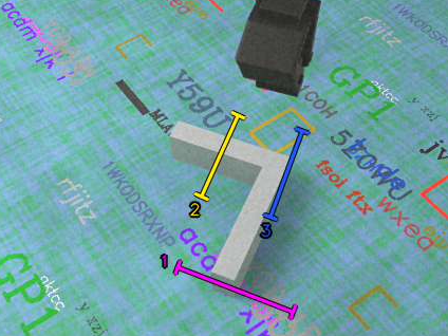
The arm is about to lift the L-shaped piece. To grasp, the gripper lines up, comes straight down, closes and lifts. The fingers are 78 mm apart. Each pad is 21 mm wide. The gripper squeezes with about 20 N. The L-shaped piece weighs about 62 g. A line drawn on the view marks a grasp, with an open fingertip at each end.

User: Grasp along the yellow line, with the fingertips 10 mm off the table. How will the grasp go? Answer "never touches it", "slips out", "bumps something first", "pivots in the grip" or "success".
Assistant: success
